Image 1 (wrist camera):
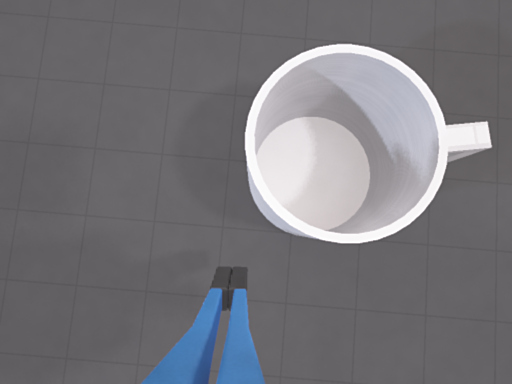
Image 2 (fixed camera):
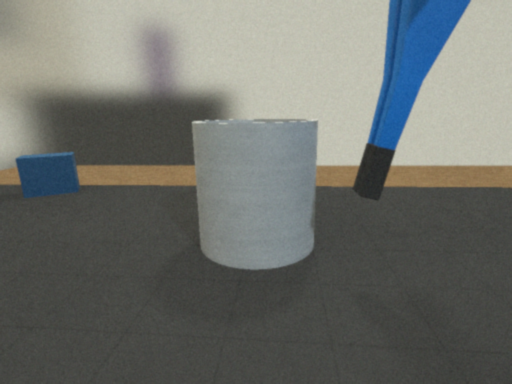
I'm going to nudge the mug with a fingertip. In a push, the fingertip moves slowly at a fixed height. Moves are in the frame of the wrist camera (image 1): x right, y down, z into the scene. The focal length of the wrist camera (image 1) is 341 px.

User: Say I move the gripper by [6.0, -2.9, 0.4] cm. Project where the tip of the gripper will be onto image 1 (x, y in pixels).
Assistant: [350, 217]

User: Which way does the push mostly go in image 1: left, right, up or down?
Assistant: right

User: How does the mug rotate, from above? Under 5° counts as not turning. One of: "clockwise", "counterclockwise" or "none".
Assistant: counterclockwise
